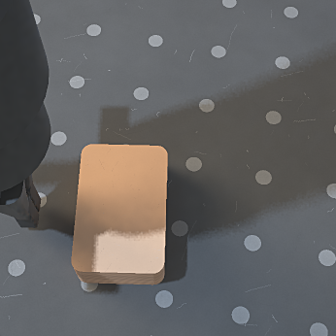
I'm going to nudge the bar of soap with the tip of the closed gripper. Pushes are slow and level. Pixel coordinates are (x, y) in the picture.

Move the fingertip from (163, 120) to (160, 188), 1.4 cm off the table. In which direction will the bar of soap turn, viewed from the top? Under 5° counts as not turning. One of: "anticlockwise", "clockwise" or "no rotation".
clockwise
